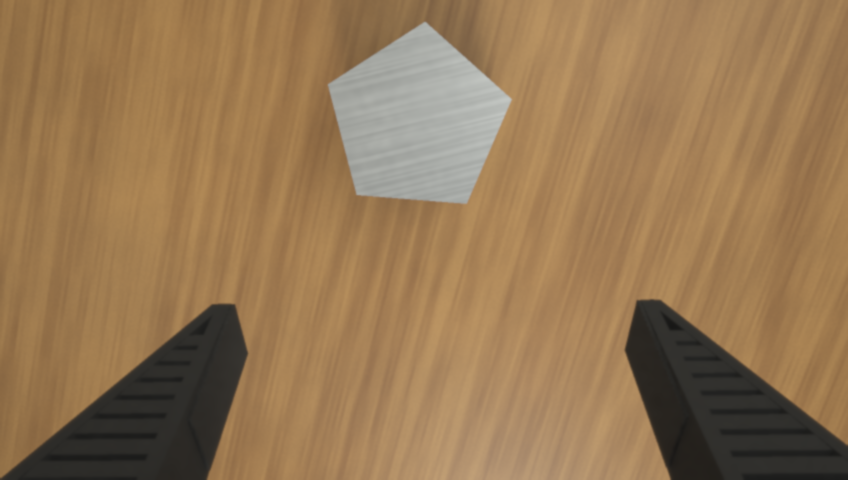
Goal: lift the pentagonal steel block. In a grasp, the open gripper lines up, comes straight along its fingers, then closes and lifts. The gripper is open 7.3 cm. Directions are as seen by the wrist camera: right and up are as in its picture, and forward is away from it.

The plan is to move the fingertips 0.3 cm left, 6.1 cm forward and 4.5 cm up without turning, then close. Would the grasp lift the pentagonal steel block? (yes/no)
yes
